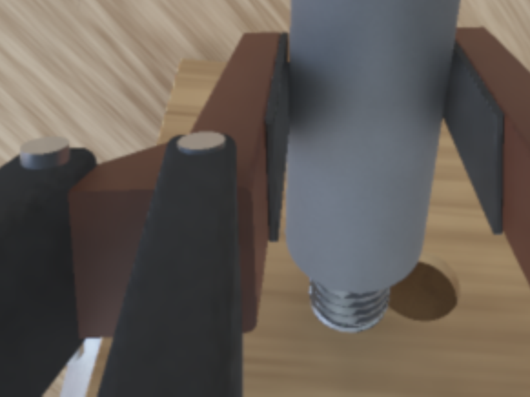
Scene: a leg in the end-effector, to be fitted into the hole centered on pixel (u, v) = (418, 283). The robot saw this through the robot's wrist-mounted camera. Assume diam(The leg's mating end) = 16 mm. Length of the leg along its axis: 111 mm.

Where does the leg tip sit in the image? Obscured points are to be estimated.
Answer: (348, 298)

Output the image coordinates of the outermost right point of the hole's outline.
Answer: (459, 294)

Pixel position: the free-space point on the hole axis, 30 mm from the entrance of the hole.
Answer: (443, 179)

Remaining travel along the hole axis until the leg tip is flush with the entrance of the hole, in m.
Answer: 0.0020 m

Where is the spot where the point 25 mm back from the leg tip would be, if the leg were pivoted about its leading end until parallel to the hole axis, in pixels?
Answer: (364, 210)

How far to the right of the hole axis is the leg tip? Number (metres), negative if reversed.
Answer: -0.0130

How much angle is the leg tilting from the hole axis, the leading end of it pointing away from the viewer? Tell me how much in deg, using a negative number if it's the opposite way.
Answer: +2

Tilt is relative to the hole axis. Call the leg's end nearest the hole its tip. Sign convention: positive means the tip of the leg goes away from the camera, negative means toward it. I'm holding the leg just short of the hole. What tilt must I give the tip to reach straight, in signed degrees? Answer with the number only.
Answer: -2

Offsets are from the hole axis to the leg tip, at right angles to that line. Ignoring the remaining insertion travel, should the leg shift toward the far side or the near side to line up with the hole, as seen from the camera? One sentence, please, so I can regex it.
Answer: It should shift toward the far side.

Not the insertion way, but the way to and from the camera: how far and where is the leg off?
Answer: 9.2 mm too close to the camera

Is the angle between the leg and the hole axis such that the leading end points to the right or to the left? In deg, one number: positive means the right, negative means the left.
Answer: +3
